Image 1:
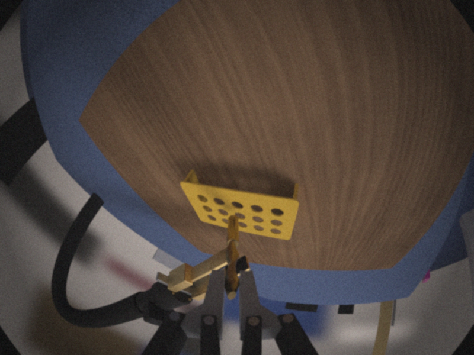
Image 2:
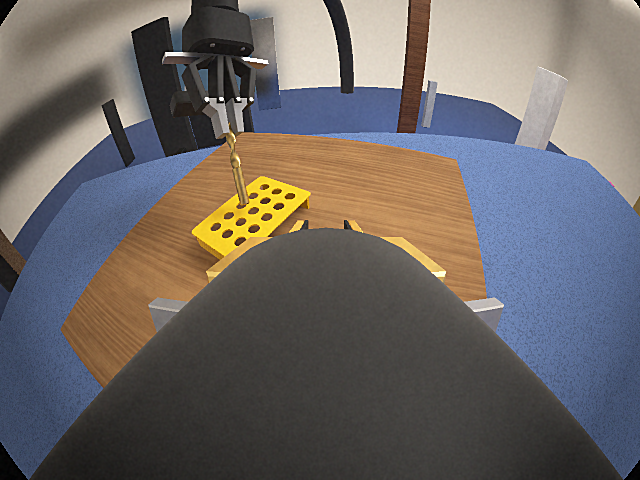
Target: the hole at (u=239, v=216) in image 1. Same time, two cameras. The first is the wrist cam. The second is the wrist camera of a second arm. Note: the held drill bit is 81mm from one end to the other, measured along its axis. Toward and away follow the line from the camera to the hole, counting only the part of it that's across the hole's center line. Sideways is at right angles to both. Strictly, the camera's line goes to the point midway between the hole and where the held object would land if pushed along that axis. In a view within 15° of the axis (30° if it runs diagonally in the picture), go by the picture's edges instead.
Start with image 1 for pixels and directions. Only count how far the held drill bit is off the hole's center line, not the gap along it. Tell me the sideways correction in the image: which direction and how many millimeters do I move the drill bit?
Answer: Right, 4.8 mm
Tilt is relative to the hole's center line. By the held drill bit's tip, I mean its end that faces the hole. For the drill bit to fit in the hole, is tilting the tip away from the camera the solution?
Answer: No
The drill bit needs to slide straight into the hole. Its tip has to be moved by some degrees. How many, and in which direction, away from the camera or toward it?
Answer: 32 degrees, toward the camera.
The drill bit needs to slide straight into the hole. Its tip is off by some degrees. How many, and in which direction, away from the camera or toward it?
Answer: 32 degrees, away from the camera.
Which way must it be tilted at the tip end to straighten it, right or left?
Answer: right
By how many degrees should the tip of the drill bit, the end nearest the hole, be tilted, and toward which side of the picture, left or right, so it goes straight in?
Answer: 11° to the right
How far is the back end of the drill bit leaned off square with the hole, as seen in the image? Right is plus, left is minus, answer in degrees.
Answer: 11°
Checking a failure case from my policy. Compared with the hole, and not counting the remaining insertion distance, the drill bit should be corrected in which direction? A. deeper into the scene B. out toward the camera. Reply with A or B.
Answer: A
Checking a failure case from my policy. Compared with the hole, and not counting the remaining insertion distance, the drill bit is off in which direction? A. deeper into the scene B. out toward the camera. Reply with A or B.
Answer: B
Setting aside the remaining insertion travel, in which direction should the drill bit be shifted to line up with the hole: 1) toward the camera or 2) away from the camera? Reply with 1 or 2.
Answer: 2
